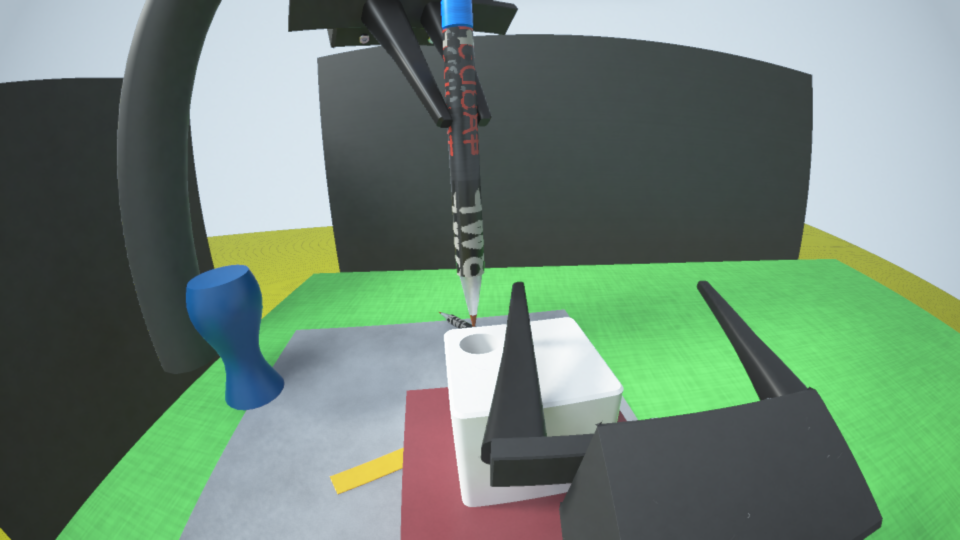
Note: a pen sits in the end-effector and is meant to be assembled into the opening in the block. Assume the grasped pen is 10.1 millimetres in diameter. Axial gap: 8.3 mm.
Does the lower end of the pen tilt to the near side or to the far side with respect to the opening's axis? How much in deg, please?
0°
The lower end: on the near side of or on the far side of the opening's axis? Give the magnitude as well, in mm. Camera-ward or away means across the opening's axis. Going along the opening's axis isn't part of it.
1.0 mm to the near side
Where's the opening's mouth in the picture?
(479, 343)
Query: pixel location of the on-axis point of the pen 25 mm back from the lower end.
(470, 264)
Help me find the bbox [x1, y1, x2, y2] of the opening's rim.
[459, 333, 499, 354]
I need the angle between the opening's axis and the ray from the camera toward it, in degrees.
59
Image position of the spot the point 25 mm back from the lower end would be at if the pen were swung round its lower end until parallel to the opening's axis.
(470, 264)
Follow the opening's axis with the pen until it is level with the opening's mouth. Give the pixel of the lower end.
(475, 344)
